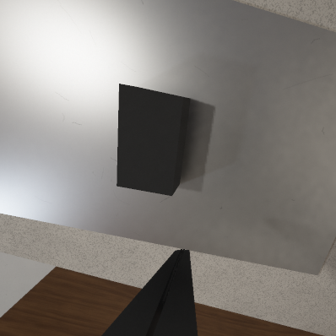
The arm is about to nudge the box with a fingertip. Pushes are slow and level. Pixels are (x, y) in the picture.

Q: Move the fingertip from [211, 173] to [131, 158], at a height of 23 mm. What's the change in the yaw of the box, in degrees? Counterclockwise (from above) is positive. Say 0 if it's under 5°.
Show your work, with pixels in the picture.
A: In the picture, it goes mostly left.
The center of mass is at [154, 141]. Projected to the push's height, it's at [150, 143].
The push's line passes below the center of mass.
Pushing left, below the center of mass, turns it clockwise.
Answer: -42
